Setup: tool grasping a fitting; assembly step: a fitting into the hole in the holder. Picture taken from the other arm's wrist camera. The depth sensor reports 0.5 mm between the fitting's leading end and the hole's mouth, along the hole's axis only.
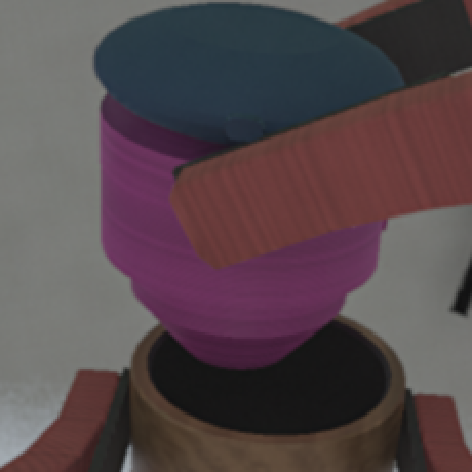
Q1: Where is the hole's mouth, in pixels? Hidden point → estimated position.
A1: (271, 365)
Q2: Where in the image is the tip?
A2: (237, 342)
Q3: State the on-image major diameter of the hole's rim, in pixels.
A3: 235 px
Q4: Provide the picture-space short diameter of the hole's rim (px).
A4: 124 px
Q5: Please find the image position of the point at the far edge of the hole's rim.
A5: (273, 308)
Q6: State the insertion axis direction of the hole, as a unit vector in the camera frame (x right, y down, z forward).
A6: [-0.14, 0.82, 0.55]
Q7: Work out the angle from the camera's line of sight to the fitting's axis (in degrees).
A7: 60°
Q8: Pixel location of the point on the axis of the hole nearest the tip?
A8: (271, 362)
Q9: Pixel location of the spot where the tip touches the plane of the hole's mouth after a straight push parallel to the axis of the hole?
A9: (236, 345)
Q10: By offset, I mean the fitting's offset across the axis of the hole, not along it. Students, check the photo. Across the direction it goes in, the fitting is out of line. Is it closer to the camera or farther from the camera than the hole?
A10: Farther
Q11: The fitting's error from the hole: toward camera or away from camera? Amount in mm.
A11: Away from camera, 5.1 mm.
